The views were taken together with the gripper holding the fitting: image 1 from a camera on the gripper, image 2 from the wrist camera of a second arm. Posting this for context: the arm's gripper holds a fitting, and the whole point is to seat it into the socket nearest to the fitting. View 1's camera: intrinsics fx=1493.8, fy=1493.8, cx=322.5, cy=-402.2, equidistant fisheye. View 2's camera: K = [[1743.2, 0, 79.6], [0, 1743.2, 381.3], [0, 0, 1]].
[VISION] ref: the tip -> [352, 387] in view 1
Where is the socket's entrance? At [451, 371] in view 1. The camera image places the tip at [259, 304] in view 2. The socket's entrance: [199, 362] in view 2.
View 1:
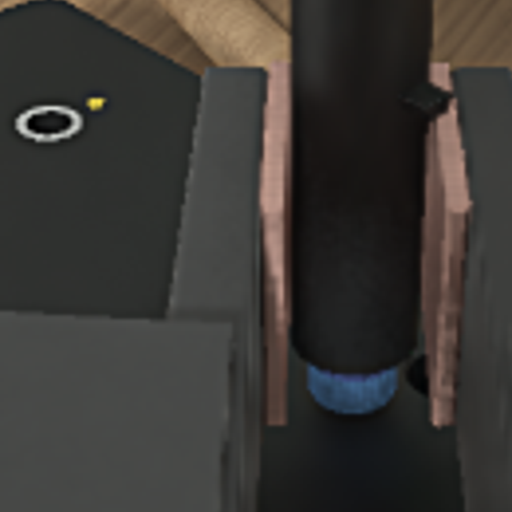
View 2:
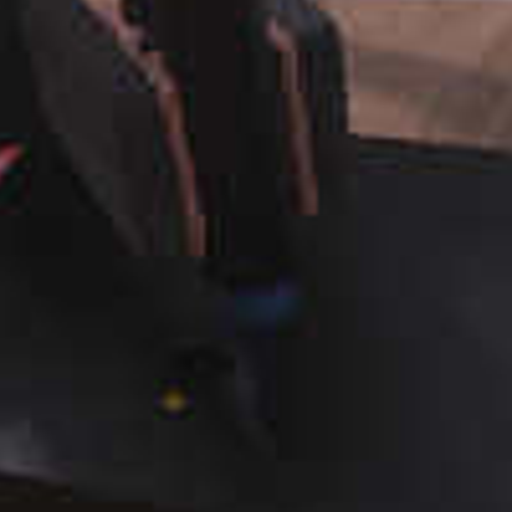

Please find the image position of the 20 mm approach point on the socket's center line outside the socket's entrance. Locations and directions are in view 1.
[460, 211]
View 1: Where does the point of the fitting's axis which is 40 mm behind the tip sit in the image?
[361, 30]
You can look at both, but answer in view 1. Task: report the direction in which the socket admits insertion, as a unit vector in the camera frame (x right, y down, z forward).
[0.00, 0.98, 0.19]
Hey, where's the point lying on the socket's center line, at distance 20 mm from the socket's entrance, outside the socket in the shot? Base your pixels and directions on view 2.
[173, 228]
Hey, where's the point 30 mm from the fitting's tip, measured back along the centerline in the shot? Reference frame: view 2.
[223, 93]
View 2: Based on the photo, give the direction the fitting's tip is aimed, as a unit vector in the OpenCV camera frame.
[0.20, 0.75, 0.64]
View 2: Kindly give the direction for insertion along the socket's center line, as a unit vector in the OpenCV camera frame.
[0.19, 0.75, 0.64]
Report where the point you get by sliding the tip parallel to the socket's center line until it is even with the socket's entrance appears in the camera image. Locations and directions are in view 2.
[261, 315]
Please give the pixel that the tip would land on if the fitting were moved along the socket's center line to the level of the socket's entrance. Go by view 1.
[352, 399]
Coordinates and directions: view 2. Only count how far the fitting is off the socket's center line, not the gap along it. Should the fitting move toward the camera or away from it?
toward
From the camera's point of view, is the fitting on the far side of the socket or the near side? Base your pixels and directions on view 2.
The far side
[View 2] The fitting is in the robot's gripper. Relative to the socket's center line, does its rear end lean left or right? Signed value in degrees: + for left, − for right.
1
